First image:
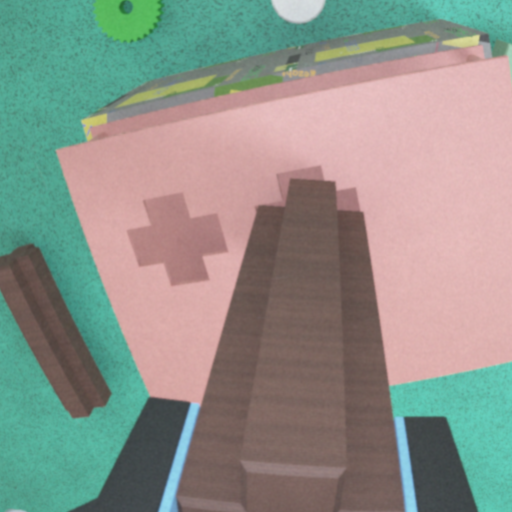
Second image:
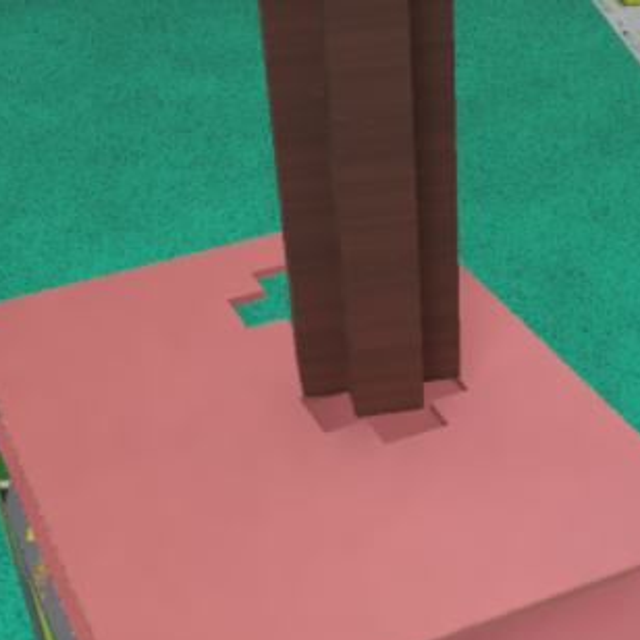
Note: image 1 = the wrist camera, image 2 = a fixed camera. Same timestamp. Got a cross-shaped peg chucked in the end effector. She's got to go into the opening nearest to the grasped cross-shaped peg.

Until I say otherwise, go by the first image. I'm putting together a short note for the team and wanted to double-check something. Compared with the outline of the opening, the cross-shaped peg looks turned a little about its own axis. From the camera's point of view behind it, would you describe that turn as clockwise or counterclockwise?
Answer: Clockwise

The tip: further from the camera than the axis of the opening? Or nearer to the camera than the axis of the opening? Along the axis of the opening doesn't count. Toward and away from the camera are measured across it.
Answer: further

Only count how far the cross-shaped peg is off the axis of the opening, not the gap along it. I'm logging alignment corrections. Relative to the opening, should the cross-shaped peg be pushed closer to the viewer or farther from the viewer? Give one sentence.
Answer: It should be pushed closer to the viewer.

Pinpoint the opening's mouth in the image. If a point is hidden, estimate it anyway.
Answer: [309, 217]

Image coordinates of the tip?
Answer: [309, 227]

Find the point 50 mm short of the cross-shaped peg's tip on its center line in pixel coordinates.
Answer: [305, 297]

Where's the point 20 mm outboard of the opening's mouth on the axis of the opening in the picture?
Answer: [307, 239]

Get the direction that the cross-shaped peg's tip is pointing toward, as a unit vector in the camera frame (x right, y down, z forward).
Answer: [0.05, -0.34, 0.94]

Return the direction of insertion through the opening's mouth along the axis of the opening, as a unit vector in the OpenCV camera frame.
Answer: [0.05, -0.34, 0.94]

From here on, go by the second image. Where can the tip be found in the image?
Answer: [377, 372]

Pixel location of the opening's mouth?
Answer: [383, 393]

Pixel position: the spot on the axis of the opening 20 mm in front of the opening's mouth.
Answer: [379, 324]

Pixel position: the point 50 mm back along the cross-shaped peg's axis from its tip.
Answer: [365, 182]

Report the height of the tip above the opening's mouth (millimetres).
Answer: 6.7 mm

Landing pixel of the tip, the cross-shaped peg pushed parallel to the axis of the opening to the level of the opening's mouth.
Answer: [379, 395]

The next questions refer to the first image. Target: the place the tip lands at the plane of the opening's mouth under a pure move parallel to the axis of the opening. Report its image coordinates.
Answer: [310, 220]
